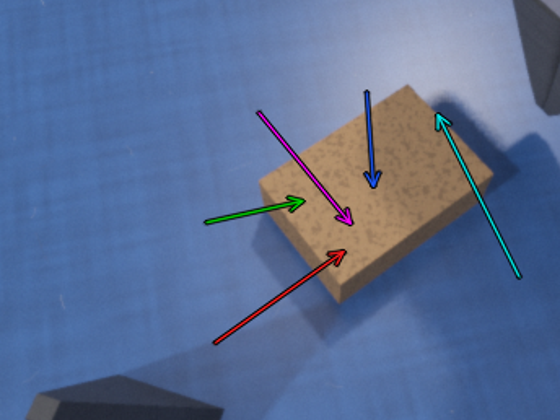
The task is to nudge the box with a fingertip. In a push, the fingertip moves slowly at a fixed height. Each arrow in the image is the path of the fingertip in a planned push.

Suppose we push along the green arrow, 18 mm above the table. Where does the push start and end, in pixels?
From (206, 222) to (302, 201)

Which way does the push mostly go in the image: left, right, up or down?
right

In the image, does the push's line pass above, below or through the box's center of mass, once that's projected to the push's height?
Through it

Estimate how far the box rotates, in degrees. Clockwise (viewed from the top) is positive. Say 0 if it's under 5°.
0
